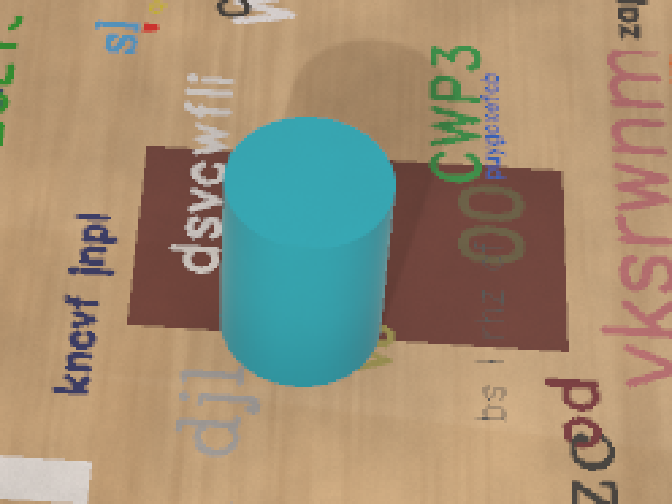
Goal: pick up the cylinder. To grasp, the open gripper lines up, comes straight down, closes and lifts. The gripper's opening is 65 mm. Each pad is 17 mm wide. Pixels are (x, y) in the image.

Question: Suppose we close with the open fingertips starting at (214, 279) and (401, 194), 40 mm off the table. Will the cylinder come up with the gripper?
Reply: Yes
